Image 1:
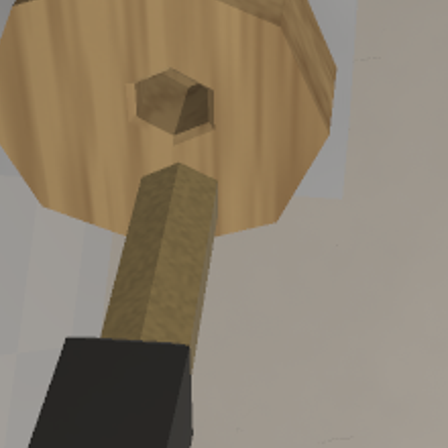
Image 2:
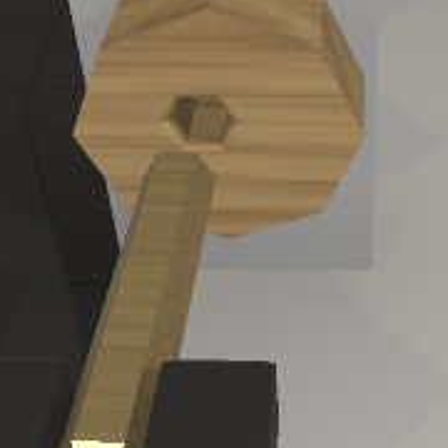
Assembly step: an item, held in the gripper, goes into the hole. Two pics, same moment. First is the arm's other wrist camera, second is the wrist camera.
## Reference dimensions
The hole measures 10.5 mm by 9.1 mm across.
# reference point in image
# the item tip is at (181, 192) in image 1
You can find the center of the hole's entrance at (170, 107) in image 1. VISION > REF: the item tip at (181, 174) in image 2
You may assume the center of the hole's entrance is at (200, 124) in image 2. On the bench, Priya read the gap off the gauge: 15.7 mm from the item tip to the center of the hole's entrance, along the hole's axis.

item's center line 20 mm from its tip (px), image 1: (153, 324)
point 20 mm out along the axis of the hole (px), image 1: (136, 214)
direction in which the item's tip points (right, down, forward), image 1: [-0.04, -0.59, 0.81]
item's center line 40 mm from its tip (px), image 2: (113, 433)
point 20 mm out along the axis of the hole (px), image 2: (178, 218)
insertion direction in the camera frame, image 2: [0.00, -0.59, 0.81]
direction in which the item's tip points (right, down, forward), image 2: [0.00, -0.55, 0.84]
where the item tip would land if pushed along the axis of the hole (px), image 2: (198, 102)
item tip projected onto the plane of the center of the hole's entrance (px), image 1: (203, 109)

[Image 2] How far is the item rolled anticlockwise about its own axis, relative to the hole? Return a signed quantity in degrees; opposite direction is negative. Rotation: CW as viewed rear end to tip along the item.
0

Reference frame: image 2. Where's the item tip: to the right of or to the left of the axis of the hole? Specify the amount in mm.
left, 1.1 mm

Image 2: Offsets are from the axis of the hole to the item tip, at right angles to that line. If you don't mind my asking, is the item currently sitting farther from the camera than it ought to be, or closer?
closer

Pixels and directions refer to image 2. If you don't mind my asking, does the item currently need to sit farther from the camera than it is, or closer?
farther

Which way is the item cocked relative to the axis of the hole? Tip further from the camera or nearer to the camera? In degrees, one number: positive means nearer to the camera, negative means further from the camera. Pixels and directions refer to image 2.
-2

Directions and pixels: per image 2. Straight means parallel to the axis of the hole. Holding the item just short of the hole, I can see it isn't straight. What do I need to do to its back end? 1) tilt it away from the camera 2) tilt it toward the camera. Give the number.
1
